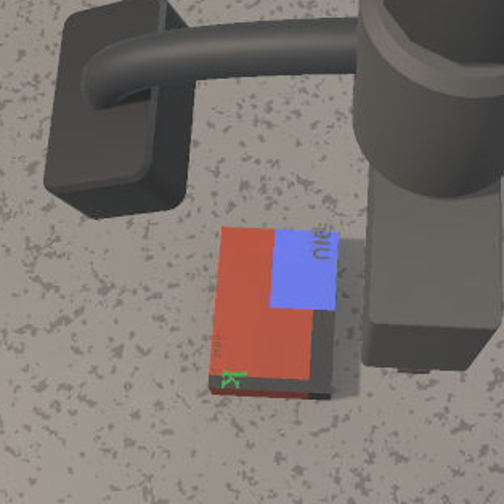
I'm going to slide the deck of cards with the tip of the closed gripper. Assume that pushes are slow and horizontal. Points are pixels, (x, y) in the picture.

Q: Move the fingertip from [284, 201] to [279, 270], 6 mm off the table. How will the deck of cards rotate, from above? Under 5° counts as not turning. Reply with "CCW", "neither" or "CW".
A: neither
